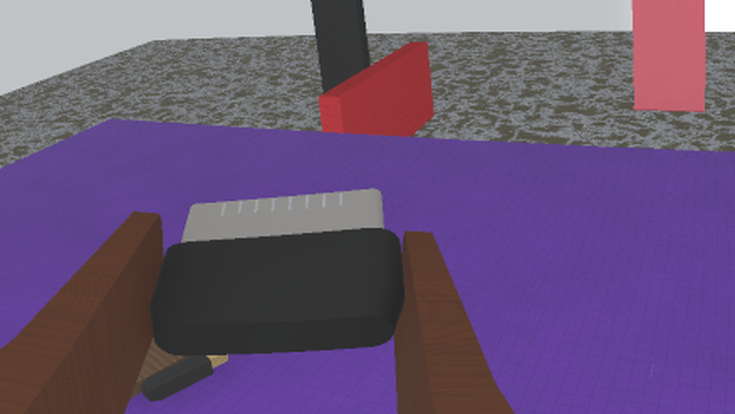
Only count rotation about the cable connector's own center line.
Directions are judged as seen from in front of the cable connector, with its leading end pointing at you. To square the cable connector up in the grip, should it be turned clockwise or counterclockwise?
Counterclockwise
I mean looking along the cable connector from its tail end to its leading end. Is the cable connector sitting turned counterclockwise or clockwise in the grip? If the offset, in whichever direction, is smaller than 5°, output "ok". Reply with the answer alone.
Counterclockwise
